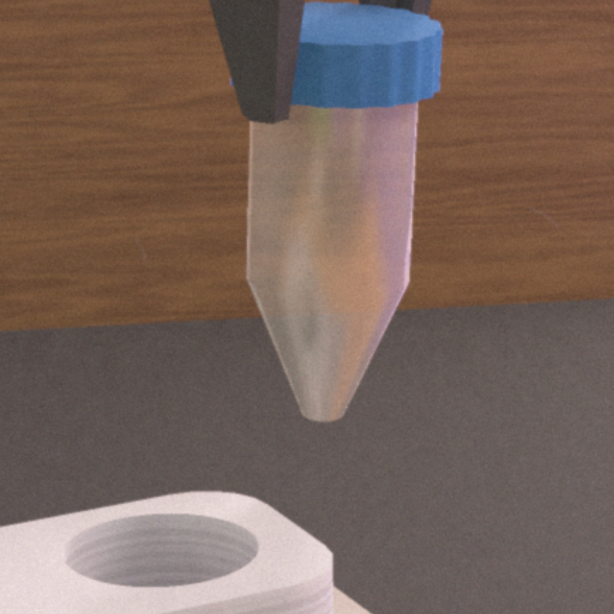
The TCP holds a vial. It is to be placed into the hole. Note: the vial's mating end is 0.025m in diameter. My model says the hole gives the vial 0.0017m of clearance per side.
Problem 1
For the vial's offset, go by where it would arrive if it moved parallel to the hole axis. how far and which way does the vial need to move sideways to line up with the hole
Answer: 24.8 mm left
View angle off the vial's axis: 69°
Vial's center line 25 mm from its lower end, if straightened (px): (320, 260)
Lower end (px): (322, 414)
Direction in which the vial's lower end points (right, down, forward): [-0.04, 0.94, 0.34]
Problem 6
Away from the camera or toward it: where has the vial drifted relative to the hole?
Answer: Away from it
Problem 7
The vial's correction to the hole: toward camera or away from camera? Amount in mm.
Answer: Toward camera, 33.6 mm.
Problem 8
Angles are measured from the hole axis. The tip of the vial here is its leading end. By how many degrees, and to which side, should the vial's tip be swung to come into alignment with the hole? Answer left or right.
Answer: 3 degrees, right
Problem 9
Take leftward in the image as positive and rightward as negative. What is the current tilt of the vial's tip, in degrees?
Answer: 3°
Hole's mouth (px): (161, 549)
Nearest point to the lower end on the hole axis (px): (158, 494)
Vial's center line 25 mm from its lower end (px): (328, 261)
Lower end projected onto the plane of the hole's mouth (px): (323, 464)
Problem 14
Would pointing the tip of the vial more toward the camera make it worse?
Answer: No
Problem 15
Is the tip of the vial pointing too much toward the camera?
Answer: No
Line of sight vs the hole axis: 68°
